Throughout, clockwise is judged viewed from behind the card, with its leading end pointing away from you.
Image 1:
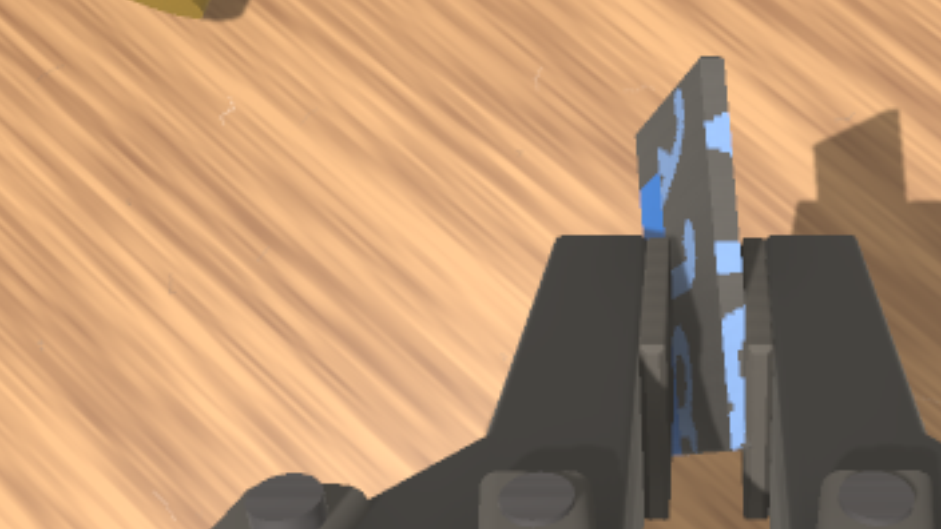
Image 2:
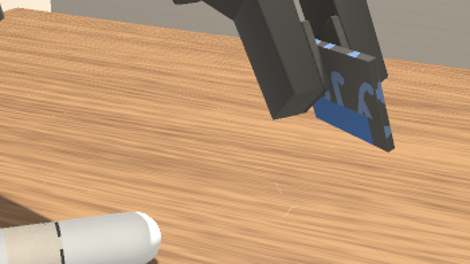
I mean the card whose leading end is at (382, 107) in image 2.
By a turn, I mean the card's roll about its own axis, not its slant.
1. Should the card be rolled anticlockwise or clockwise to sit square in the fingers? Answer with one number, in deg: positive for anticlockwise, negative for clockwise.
16

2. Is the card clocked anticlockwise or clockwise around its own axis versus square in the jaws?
Clockwise
